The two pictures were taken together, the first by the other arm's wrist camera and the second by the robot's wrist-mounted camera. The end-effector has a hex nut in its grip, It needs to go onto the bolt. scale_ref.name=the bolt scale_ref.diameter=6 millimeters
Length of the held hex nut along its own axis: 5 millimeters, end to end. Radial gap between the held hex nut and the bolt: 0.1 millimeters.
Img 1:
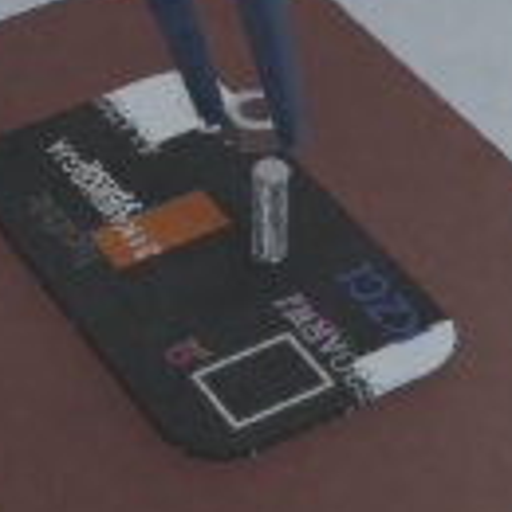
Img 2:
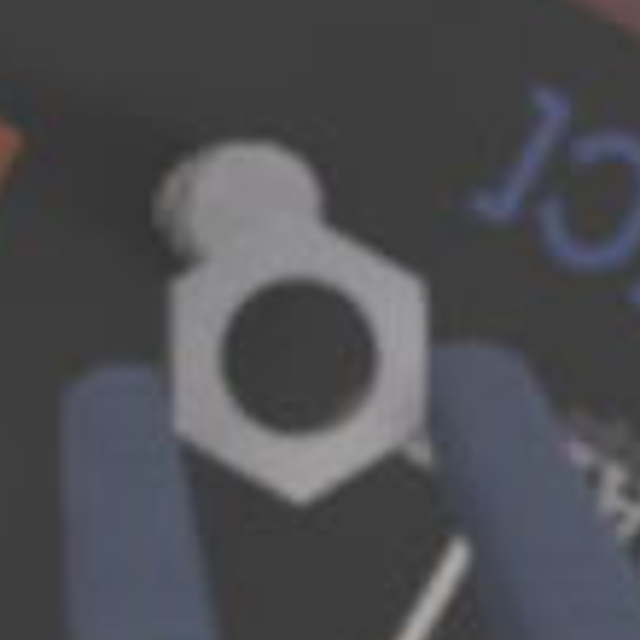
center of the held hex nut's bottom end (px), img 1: (255, 135)
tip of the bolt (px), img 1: (270, 169)
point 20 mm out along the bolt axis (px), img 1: (273, 73)
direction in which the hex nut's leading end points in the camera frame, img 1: [-0.01, 0.70, 0.71]
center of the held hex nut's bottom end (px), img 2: (282, 357)
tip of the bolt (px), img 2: (253, 210)
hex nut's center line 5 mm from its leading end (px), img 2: (299, 357)
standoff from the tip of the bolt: 11.6 mm
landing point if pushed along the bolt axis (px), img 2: (255, 344)
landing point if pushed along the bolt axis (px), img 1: (254, 189)

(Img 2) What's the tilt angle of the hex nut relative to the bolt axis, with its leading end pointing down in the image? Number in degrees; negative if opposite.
3

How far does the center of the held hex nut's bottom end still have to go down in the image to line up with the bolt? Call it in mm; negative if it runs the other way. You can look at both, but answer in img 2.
-5.8

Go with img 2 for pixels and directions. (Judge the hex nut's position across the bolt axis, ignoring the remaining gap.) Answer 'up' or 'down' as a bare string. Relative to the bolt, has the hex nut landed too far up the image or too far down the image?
down

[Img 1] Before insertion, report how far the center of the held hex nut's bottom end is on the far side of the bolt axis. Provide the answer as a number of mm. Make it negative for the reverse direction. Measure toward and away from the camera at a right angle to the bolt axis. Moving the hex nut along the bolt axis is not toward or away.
-5.2

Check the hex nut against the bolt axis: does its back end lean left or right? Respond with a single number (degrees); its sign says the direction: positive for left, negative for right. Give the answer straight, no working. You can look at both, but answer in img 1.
-3

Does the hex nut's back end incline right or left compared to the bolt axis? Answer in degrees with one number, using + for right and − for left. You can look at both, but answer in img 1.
3
